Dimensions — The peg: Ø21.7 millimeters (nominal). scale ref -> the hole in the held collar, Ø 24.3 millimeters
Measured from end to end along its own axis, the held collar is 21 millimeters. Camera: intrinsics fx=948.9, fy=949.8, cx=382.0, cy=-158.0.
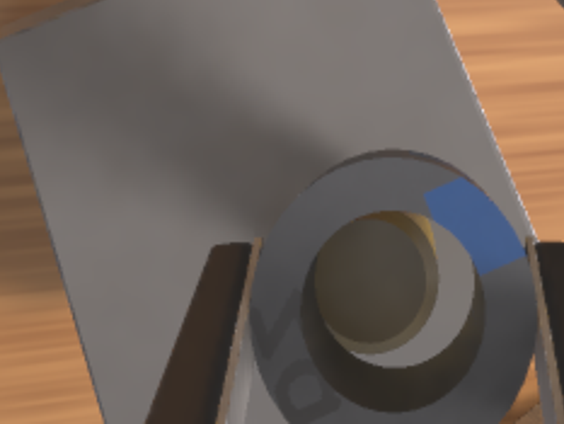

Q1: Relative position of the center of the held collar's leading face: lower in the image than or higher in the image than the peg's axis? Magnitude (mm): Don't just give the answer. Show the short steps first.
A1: Leading end at (394, 279), peg at (368, 280)
Gap along the axis ≈ 2.2 mm
Pushed straight on, it lands at (394, 276)
Its miss has a component of 3.8 px toward the top of the picture
Scale that way ≈ 7.04 px/mm
Offset = 3.8 / 7.04 = 0.5 mm
Answer: Higher, 0.5 mm
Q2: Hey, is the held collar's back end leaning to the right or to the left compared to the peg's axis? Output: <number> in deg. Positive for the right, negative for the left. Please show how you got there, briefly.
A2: Leading end at (394, 279)
20 mm back along its center line: (392, 307)
If it were straight, that would be at (391, 307)
The difference has a component of 1.6 px to the right
At about 7.6 px/mm, that's 1.6 / 7.6 = 0.2 mm
Its back end leans asin(0.2 / 20) = 1° that way, so its leading end points to the left
Answer: 1
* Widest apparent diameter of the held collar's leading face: 269 px
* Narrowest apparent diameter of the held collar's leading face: 246 px
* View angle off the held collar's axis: 10°
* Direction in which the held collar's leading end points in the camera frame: [0.02, 0.26, 0.97]
